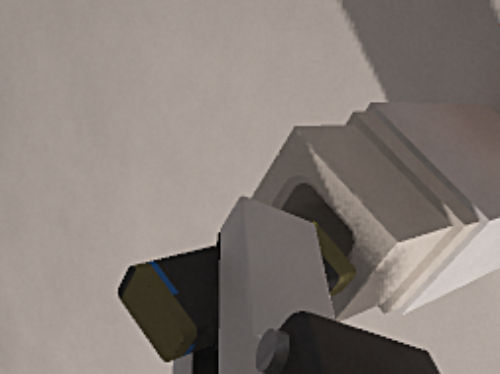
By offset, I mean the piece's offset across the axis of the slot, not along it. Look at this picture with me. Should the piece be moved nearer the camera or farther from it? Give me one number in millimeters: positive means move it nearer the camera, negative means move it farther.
-3.8 mm
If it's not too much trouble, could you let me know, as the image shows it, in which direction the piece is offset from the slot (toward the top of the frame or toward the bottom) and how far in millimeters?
Toward the bottom of the frame, 6.3 mm
